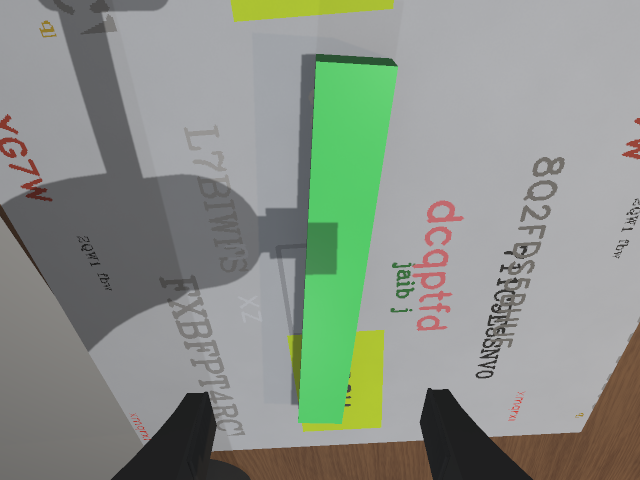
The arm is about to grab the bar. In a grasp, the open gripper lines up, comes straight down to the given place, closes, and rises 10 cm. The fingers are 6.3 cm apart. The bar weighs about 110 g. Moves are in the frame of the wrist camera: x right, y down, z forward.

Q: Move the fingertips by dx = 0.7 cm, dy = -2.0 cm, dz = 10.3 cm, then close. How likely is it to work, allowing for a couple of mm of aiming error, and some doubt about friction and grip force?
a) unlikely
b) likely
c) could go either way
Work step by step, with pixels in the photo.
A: Open fingertips: (274, 294) and (388, 293)
Their height above the table: 1.2 cm
Way in: clear.
The fingers overlap it by 0.4 cm from their tips.
Width at the pads: 3.1 cm
Once gripped, the pads press on it head-on.
Weight: about 110 g
Center of mass: (332, 289), 0.0 cm horizontally from the middle of where it's gripped
The pads can hold that.
Answer: b

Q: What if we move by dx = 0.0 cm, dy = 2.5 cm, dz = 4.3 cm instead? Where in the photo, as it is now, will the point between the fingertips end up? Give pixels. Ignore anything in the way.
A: (318, 426)

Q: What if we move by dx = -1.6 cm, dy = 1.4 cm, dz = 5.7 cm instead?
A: (282, 384)

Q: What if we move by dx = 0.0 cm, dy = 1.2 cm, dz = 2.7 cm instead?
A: (318, 410)

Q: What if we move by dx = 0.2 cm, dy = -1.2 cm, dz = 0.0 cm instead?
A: (323, 366)
